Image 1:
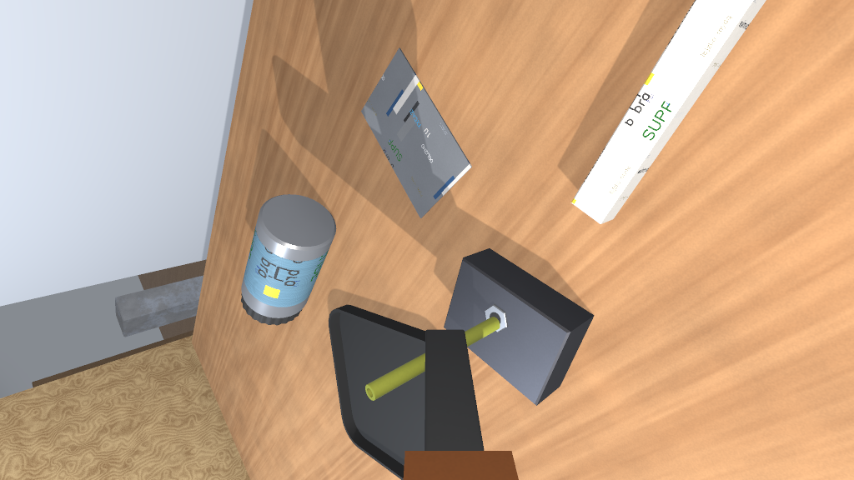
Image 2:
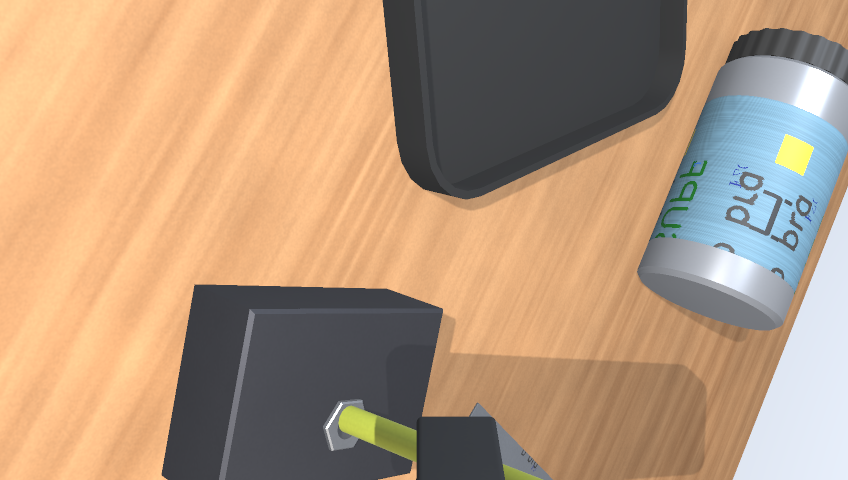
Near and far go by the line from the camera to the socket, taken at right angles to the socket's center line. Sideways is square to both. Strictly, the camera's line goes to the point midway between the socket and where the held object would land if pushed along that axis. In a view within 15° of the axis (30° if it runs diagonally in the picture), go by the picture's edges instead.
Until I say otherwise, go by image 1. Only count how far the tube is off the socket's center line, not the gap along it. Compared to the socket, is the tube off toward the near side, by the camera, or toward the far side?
Toward the far side, 1.3 mm.
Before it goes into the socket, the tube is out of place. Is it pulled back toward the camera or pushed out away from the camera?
Pushed out
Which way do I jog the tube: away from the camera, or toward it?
toward
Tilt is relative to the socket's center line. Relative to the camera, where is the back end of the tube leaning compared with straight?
Away from the camera
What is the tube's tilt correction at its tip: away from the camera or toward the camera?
The tip needs 4° away from the camera.
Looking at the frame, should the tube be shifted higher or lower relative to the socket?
Higher
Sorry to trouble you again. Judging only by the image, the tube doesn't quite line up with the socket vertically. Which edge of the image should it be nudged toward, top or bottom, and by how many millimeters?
Top, 1.7 mm
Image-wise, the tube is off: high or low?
Low
